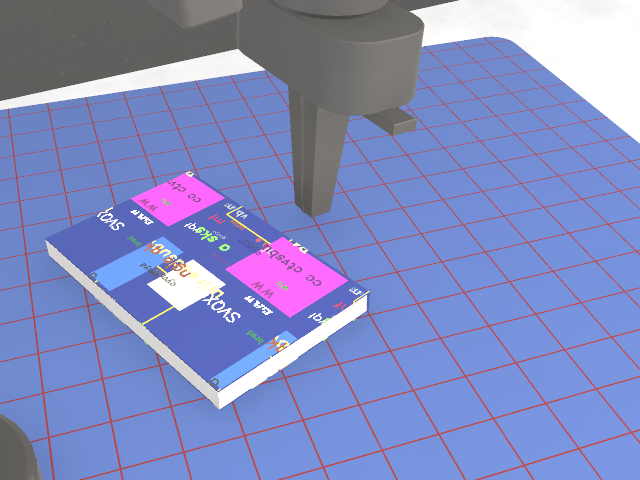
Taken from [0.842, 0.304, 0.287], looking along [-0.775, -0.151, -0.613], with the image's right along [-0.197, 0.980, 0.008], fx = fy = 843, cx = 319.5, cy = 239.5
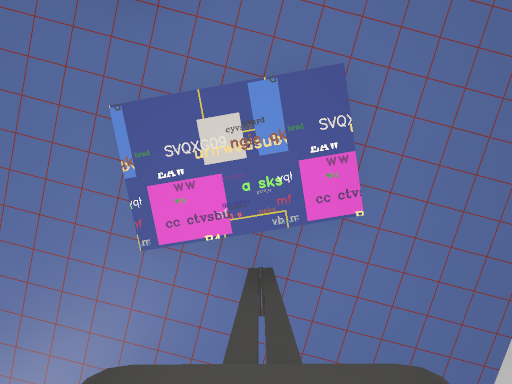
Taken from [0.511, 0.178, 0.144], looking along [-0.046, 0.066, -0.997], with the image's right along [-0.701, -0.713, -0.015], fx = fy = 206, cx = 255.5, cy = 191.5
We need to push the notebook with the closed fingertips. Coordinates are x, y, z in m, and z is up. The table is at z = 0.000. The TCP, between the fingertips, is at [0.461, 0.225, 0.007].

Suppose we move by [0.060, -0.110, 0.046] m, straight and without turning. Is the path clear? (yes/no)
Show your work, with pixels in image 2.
Path of the gripper's tip: [260, 275] to [347, 53]
Height above the table: 0.007 m to 0.053 m
Nothing is in the way.
Answer: yes
